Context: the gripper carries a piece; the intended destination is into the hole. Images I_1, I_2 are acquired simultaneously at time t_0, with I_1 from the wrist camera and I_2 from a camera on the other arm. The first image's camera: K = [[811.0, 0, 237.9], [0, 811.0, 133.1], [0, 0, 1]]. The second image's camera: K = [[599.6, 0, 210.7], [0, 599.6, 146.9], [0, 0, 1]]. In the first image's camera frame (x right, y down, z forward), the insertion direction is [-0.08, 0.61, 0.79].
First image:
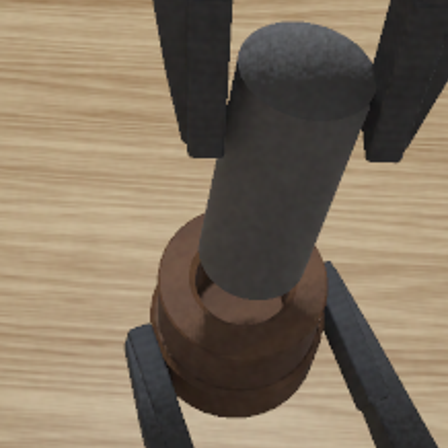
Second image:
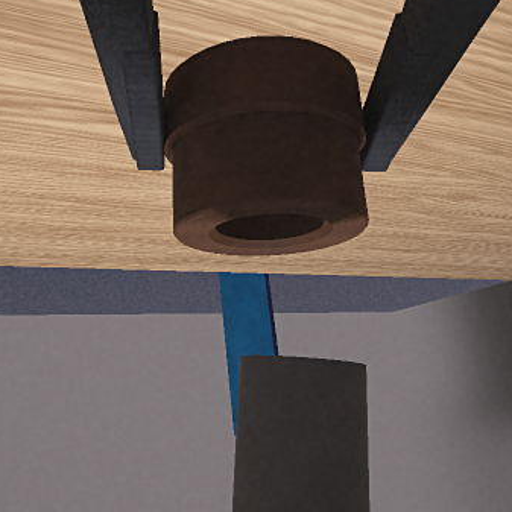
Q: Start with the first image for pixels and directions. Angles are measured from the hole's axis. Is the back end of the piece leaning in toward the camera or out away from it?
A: away

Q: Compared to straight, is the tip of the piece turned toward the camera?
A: Yes

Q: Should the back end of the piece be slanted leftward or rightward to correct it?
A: It should be slanted leftward.

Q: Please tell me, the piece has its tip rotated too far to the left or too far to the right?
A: Too far to the left.

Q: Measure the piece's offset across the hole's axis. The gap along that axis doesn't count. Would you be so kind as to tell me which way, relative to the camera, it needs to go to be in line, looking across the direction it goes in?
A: Away from the camera

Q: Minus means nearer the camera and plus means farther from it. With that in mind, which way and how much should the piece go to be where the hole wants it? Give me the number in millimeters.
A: +6.1 mm
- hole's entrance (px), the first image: (243, 277)
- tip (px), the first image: (252, 252)
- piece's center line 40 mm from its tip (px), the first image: (305, 76)
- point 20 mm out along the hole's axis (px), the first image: (253, 221)
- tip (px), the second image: (302, 361)
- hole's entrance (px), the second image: (270, 232)
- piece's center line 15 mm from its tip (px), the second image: (300, 480)
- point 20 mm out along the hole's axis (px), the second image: (279, 360)
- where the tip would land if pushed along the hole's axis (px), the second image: (290, 222)
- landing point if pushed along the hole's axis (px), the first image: (242, 307)
